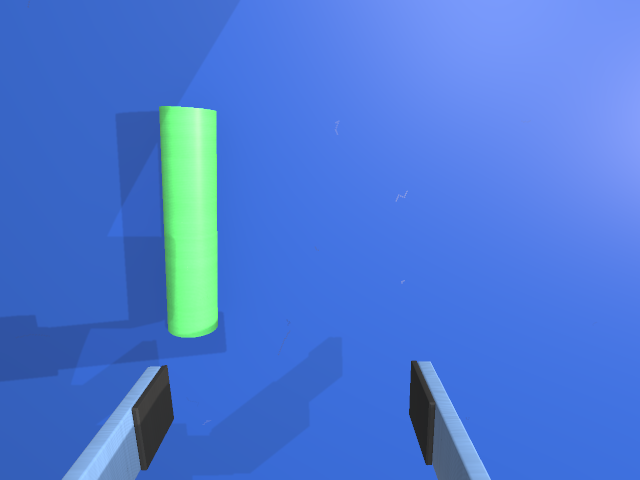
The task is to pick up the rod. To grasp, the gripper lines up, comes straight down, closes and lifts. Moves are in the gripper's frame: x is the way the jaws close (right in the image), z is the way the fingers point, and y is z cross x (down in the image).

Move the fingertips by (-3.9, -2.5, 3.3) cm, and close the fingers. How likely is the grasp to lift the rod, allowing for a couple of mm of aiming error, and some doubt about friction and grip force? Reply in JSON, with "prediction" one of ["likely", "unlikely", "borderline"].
{"prediction": "unlikely"}
